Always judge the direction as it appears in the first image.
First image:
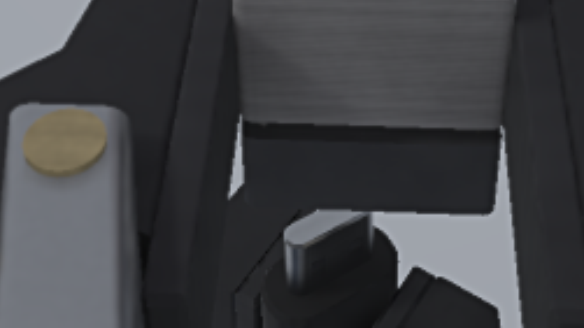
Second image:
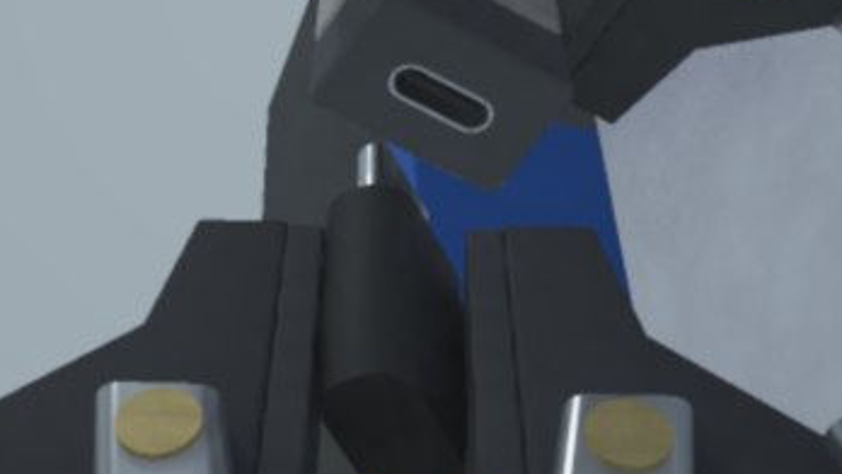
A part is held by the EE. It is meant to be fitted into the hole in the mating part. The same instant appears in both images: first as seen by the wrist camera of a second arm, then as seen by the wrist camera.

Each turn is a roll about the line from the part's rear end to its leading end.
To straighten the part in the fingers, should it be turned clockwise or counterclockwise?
counterclockwise
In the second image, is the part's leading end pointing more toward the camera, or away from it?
away
